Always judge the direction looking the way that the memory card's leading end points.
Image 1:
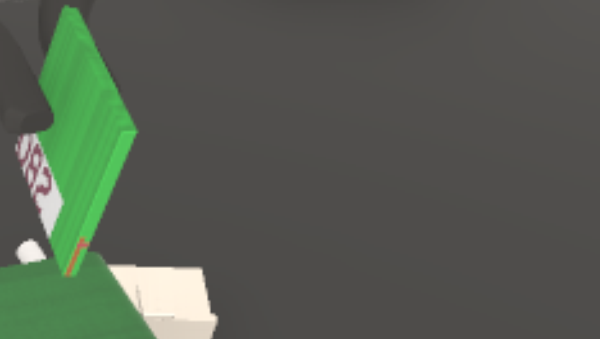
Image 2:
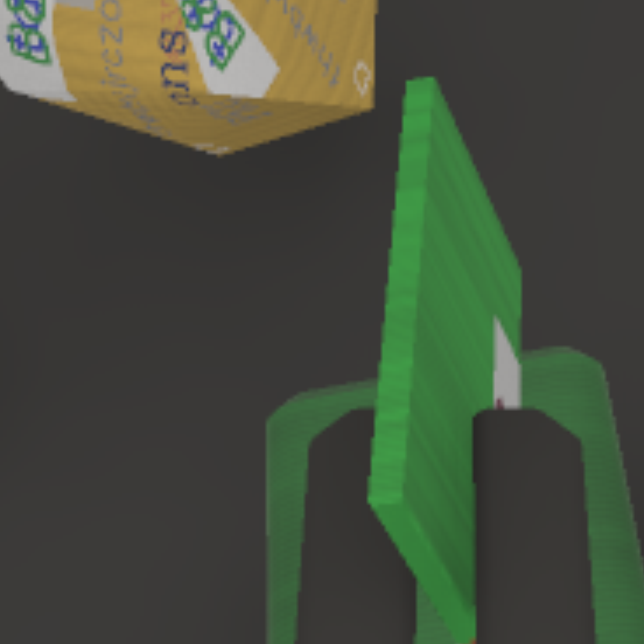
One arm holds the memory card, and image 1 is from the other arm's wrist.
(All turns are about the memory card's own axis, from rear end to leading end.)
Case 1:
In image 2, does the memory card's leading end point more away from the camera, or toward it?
Away

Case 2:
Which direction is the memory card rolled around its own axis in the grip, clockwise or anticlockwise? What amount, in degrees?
17° anticlockwise
